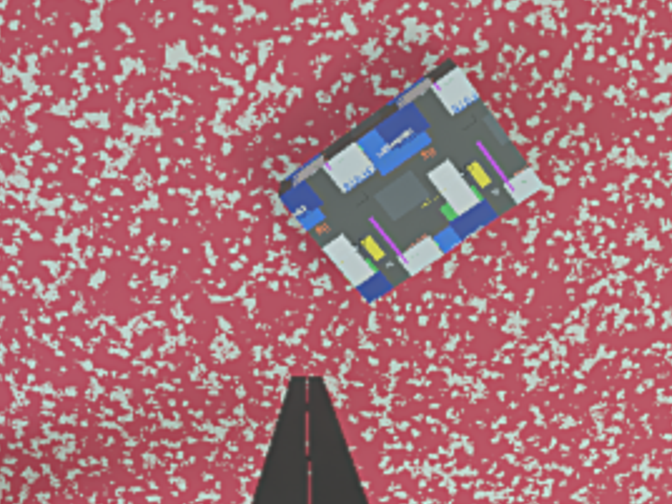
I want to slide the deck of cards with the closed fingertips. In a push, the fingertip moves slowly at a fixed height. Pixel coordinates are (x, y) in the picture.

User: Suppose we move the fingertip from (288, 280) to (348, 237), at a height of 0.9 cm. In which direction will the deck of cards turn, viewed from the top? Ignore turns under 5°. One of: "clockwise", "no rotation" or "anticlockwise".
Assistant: no rotation
